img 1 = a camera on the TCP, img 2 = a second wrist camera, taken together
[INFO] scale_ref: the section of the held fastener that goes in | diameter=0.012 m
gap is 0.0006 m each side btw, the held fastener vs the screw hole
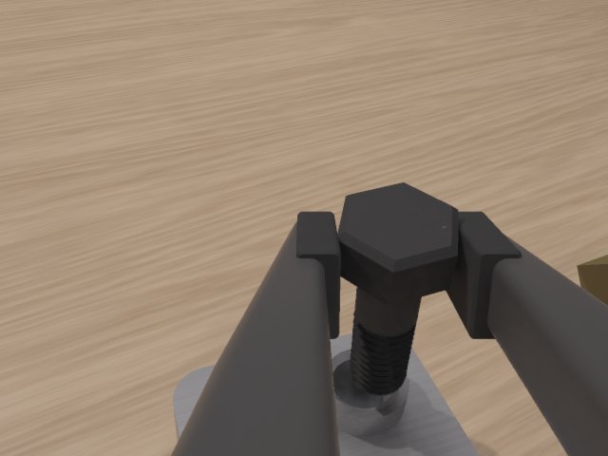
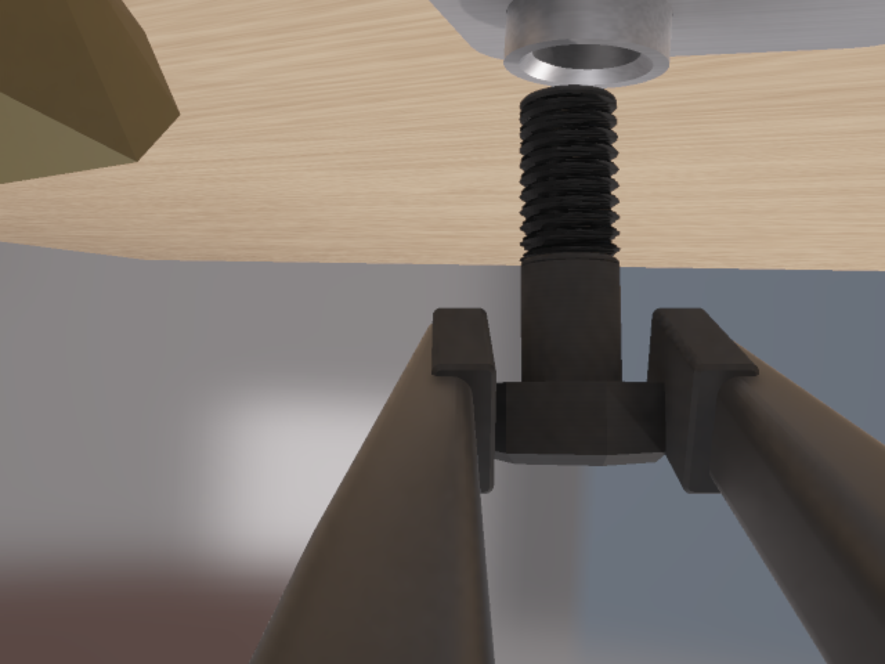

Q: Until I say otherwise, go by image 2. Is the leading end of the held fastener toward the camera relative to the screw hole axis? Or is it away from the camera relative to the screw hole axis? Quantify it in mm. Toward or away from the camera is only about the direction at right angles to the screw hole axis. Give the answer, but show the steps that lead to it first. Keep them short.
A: Image 2: tip at [567, 100], screw hole at [585, 65]
Image 1: tip at [377, 372], screw hole at [362, 377]
Let g be the gap along the axis, d the offset away from image 2's camera, and s the offset to the right in image 2
s ≈ -1.9 mm
In image 2 it looks 4.1 mm out along the axis: 0.96 g + 0.29 d = 4.1
In image 1 it looks 1.8 mm out along the axis: 0.63 g + 0.73 d - 0.28 s = 1.8
Solving: g = 5.1 mm, d = -2.6 mm
So: Toward, 2.6 mm
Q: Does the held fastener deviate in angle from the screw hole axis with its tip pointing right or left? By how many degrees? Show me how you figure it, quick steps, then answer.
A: Tip at [567, 100]
30 mm back along its center line: [570, 350]
If it were straight, that would be at [553, 350]
The difference has a component of 17.8 px right
At about 8.53 px/mm, that's 17.8 / 8.53 = 2.1 mm
Its rear end leans asin(2.1 / 30) = 4° that way, so its tip points left
So: Left, 4°
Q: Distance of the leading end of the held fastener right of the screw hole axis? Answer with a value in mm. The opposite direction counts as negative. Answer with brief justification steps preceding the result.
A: Tip at [567, 100], screw hole at [585, 65]
Gap along the axis ≈ 5.1 mm
Pushed straight in, it lands at [570, 58]
Its miss has a component of 15.7 px left
Scale that way ≈ 8.33 px/mm
Offset = 15.7 / 8.33 = 1.9 mm
So: -1.9
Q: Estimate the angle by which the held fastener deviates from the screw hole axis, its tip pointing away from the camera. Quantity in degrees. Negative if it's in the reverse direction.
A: 4
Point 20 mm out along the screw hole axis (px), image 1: [375, 312]
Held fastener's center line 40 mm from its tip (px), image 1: [397, 230]
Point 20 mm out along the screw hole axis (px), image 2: [575, 228]
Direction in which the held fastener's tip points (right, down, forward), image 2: [0.00, -1.00, 0.09]
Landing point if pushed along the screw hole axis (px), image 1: [374, 387]
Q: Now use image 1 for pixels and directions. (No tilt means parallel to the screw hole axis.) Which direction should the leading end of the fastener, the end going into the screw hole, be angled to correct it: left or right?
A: left
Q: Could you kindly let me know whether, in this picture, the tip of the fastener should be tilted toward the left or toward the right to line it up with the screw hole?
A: The tip should be tilted toward the left.
